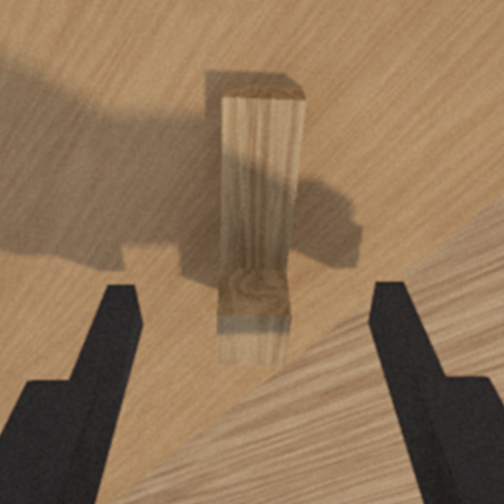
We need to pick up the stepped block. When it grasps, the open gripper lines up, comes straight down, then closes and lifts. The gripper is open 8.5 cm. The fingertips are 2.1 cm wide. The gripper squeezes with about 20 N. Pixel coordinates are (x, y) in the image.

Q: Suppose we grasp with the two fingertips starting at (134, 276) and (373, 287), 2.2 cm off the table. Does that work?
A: Yes.
